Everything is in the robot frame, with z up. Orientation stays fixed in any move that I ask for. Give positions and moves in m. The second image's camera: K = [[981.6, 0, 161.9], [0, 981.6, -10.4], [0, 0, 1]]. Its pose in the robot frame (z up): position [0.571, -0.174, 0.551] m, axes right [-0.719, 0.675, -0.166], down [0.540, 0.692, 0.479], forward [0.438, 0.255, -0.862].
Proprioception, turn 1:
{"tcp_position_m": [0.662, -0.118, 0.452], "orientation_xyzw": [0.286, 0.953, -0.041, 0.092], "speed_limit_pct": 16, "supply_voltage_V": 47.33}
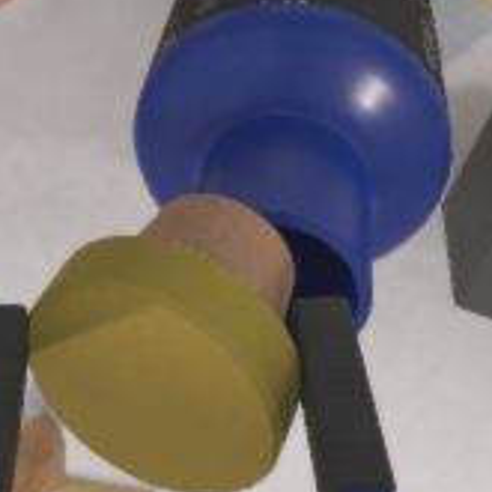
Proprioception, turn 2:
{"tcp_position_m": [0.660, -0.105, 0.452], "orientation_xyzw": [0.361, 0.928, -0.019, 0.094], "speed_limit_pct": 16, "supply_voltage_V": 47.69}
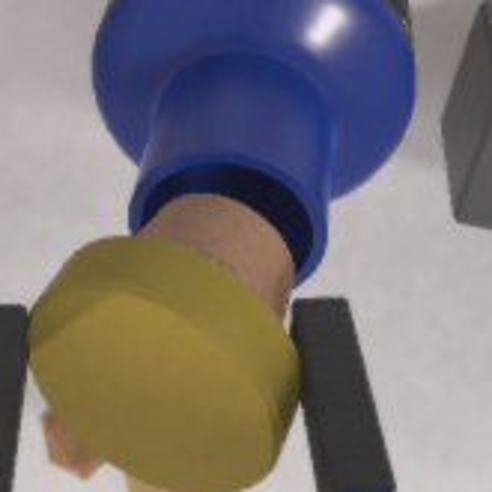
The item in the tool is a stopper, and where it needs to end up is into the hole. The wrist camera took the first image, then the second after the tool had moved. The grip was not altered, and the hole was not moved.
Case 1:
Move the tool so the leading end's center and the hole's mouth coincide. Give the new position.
[0.660, -0.105, 0.446]
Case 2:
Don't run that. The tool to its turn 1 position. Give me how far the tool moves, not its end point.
[0.002, -0.013, 0.000]
